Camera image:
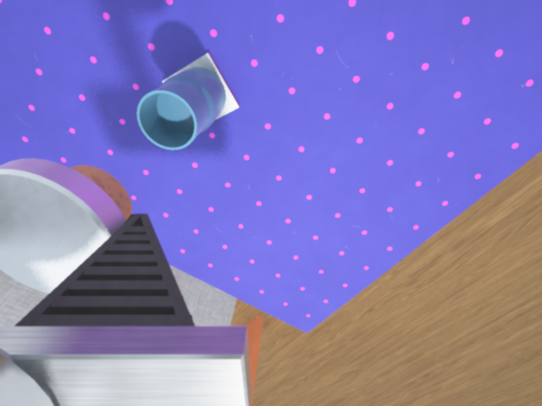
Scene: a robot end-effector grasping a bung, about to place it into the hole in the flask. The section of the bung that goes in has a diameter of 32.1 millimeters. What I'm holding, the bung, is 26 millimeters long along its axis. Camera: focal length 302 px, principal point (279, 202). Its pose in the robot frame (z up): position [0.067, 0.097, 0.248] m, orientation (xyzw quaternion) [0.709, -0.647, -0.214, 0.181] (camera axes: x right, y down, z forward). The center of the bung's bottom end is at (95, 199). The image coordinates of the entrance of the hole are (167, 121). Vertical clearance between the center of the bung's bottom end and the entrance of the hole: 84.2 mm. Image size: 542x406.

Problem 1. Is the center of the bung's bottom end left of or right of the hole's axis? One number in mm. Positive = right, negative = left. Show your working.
Leading end at (95, 199), hole at (167, 121)
Gap along the axis ≈ 84.2 mm
Pushed straight in, it lands at (177, 125)
Its miss has a component of 10.1 px right
Scale that way ≈ 1.64 px/mm
Offset = 10.1 / 1.64 = 6.2 mm
Answer: 6.2
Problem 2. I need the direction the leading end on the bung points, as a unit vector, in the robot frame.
[-0.06, -0.03, -1.00]
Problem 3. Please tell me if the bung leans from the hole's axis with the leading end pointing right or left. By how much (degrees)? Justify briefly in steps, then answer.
Leading end at (95, 199)
20 mm back along its center line: (54, 230)
If it were straight, that would be at (57, 234)
The difference has a component of 1.8 px left
At about 3.12 px/mm, that's 1.8 / 3.12 = 0.6 mm
Its rear end leans asin(0.6 / 20) = 2° that way, so its leading end points right
Answer: right, 2°
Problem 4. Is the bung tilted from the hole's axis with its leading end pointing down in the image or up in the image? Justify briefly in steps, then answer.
Leading end at (95, 199)
20 mm back along its center line: (54, 230)
If it were straight, that would be at (57, 234)
The difference has a component of 3.3 px up in the image
At about 2.89 px/mm, that's 3.3 / 2.89 = 1.1 mm
Its rear end leans asin(1.1 / 20) = 3° that way, so its leading end points down in the image
Answer: down
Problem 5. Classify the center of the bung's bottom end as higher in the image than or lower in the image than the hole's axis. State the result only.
lower
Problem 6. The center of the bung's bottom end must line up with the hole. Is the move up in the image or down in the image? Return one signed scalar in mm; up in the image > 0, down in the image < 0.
2.3
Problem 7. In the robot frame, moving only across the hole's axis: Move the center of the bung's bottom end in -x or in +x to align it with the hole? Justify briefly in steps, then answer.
Move right ≈ -6.1 mm, along [0.07, -1.00, 0.00]
Move down in the image ≈ -2.3 mm, along [-1.00, -0.07, 0.00]
x: -6.1 × 0.07 + -2.3 × -1.0 = 1.9 mm
Answer: +x
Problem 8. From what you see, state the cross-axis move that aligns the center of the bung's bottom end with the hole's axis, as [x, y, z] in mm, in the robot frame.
[1.8, 6.3, 0.0]
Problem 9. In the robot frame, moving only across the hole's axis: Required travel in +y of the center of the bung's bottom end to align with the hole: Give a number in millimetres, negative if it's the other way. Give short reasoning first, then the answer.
Move right ≈ -6.1 mm, along [0.07, -1.00, 0.00]
Move down in the image ≈ -2.3 mm, along [-1.00, -0.07, 0.00]
y: -6.1 × -1.0 + -2.3 × -0.07 = 6.3 mm
Answer: 6.3
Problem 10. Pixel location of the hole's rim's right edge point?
(194, 122)
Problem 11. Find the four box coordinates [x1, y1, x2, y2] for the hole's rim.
[139, 93, 194, 147]
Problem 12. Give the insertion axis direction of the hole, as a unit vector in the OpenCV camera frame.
[0.07, -0.53, 0.84]
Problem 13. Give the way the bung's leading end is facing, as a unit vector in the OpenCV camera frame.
[0.10, -0.48, 0.87]
